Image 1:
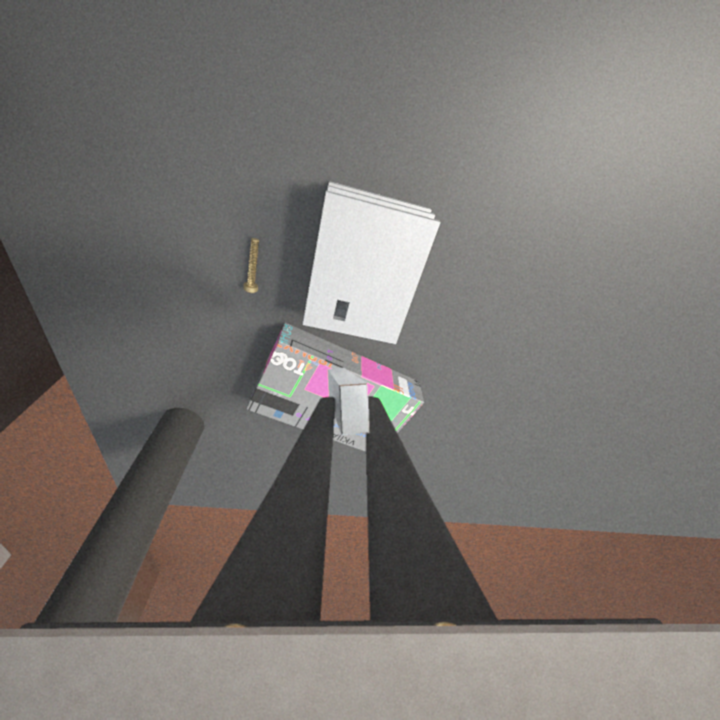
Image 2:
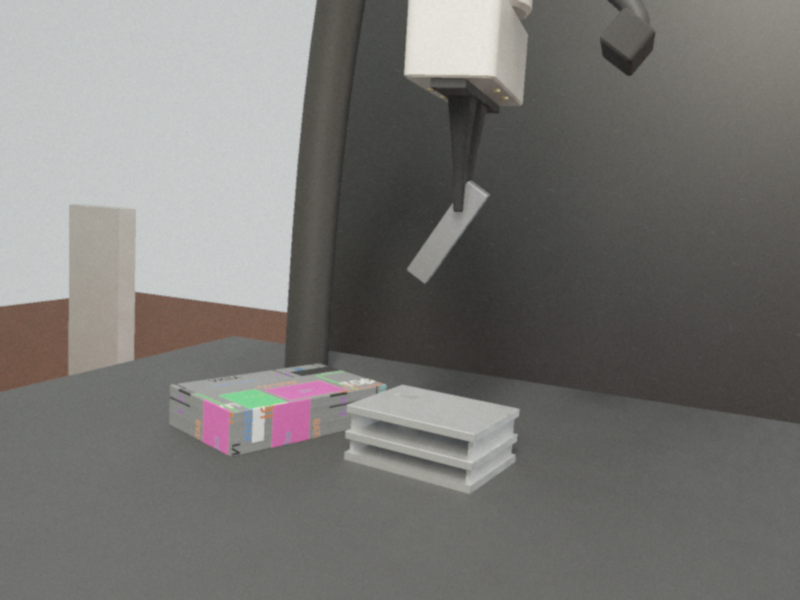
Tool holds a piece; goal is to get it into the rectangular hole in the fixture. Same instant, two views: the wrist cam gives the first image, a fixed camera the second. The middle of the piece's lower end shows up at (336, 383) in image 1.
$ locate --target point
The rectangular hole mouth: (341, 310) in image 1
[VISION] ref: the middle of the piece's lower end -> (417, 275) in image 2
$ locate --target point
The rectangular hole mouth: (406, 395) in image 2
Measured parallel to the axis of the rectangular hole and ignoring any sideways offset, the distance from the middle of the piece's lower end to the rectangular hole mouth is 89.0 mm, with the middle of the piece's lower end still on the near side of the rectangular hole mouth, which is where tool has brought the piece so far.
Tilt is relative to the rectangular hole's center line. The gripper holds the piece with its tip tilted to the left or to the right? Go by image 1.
The tip is tilted to the left.

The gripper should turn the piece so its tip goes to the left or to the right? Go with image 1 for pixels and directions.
So the tip goes to the right.

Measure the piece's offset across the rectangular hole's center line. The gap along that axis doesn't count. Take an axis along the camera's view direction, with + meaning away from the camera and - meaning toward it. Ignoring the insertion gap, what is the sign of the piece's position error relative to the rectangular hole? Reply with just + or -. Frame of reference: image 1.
-

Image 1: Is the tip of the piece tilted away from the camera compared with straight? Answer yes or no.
yes

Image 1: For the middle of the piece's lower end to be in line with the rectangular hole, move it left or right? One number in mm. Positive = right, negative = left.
-0.5

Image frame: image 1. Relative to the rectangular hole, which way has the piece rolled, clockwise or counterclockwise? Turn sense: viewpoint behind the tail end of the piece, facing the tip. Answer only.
Counterclockwise
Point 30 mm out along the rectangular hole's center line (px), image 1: (339, 331)
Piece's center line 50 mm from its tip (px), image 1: (345, 397)
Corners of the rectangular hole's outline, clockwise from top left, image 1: (337, 299), (350, 302), (345, 321), (332, 319)
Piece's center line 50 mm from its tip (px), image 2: (456, 220)
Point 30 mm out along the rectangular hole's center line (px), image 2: (409, 355)
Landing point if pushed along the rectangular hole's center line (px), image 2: (409, 396)
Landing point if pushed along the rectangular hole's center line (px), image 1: (342, 307)

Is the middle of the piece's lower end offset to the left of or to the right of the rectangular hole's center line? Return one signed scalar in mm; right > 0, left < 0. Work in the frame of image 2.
2.5

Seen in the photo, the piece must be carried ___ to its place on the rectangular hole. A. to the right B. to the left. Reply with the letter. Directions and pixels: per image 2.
B
